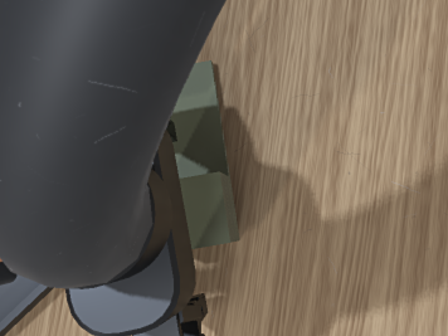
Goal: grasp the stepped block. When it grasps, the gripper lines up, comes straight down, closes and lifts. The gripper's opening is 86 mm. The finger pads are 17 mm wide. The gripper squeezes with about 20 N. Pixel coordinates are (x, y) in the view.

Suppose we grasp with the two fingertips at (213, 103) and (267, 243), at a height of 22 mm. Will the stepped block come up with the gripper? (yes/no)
no
